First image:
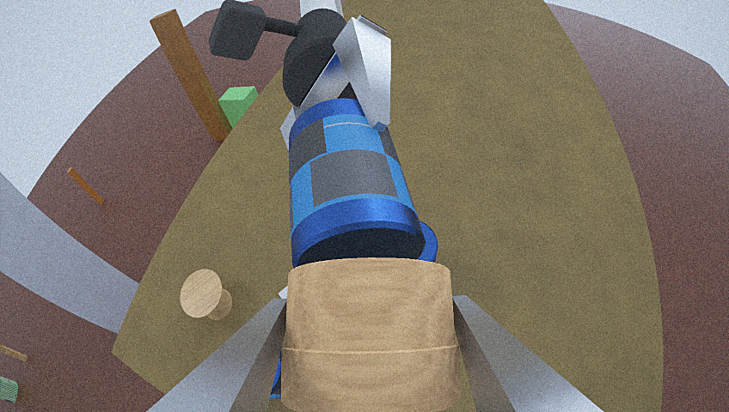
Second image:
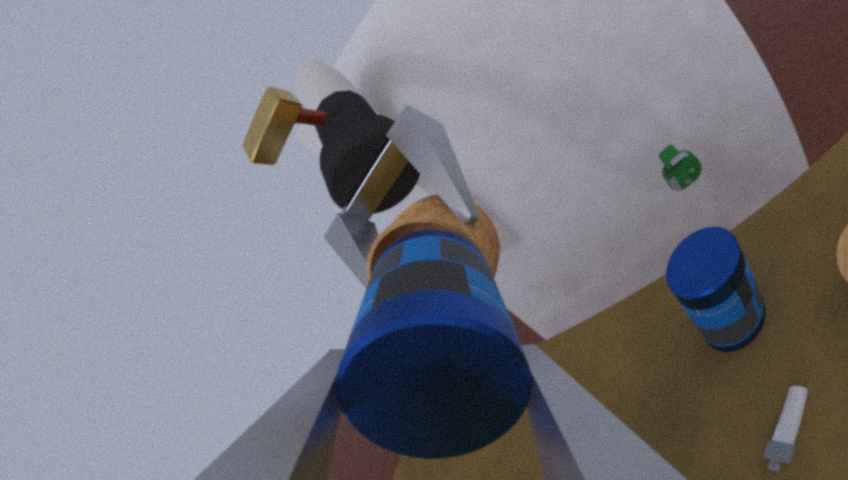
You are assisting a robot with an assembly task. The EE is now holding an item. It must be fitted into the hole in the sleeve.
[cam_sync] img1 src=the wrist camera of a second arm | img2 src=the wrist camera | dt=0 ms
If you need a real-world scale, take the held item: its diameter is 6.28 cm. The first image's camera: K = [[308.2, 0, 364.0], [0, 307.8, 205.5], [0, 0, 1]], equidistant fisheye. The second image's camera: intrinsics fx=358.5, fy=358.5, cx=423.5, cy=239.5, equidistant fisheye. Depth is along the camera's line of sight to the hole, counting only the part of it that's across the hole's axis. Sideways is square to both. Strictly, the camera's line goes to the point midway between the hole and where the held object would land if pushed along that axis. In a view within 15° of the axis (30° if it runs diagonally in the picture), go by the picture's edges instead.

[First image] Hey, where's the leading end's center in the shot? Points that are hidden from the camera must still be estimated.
(360, 262)

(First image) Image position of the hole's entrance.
(369, 278)

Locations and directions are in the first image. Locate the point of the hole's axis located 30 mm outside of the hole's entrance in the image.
(368, 216)

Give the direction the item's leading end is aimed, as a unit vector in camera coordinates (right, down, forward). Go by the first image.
[0.17, 0.80, -0.58]

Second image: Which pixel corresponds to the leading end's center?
(431, 286)

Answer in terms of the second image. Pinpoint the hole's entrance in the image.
(425, 279)

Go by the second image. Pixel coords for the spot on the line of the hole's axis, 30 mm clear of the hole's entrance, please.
(409, 306)

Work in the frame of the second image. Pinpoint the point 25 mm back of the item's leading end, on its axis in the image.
(432, 309)

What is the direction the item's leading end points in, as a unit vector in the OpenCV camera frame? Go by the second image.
[0.01, -0.30, 0.95]

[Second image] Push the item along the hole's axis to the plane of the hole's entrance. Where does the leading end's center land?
(435, 279)

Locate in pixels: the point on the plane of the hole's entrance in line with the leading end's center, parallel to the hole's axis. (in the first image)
(360, 280)

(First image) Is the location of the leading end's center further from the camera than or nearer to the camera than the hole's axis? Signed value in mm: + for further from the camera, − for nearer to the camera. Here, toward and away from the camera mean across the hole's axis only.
+4.0

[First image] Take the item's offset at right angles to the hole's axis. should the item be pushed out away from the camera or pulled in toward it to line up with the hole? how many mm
pulled in toward the camera, 4.0 mm

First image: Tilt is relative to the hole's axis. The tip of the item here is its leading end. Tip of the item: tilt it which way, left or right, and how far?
9° to the left

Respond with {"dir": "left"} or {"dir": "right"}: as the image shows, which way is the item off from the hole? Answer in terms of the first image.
{"dir": "left"}

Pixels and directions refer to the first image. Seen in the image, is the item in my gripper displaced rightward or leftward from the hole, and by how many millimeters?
Leftward, 3.8 mm

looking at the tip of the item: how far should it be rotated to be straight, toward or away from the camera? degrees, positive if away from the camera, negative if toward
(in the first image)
+11°

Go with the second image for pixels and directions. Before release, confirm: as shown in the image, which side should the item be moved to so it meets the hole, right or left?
Left
